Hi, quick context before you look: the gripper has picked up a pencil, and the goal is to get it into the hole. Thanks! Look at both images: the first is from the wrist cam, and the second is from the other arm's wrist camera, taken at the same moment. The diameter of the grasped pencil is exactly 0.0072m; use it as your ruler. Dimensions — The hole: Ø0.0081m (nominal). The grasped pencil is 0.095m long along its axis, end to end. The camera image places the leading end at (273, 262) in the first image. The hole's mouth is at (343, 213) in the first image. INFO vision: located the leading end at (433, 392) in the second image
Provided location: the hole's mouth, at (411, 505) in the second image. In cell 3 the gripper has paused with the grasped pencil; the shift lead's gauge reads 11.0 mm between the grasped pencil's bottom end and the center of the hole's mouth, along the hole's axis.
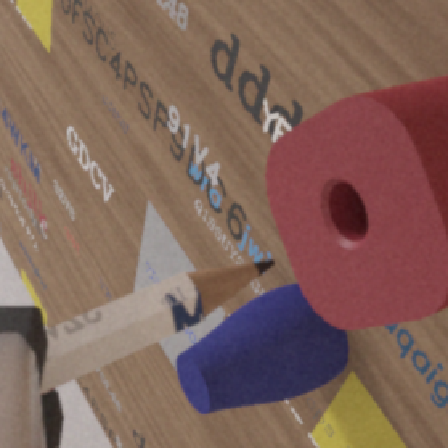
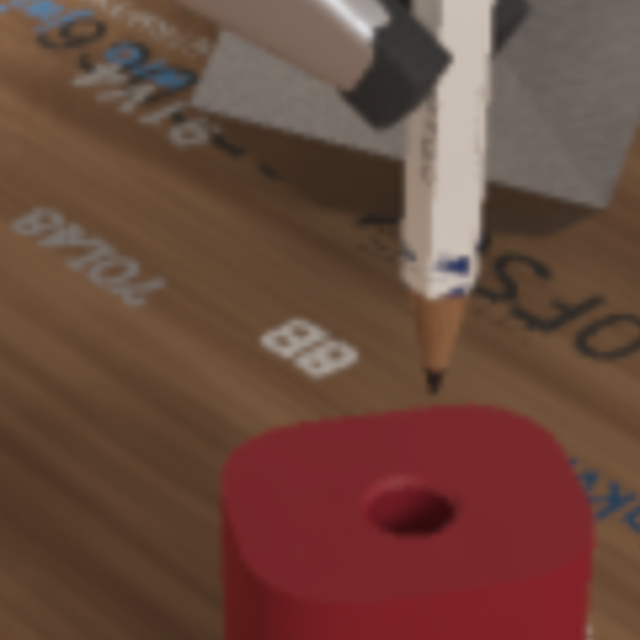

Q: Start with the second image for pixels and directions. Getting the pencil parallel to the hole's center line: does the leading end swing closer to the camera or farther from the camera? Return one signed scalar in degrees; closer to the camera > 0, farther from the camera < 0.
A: -2

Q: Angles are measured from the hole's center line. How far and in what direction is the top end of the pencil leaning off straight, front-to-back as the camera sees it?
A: 2° away from the camera

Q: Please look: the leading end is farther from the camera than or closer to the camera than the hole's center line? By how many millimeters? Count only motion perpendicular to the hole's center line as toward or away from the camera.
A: farther, 3.3 mm

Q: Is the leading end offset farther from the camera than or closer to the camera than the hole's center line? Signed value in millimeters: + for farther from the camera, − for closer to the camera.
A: 3.3
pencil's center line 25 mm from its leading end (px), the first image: (95, 338)
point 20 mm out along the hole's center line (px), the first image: (213, 259)
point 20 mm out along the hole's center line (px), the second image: (416, 332)
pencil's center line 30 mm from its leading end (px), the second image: (447, 108)
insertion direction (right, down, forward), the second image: [-0.02, 0.87, 0.49]
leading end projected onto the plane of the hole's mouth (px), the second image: (430, 485)
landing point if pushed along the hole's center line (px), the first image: (339, 237)

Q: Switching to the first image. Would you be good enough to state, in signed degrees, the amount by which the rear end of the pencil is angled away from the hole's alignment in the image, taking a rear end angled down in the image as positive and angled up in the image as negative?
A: +2°

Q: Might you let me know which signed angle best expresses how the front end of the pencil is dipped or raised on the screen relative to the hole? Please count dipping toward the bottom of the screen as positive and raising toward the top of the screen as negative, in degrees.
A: -2°
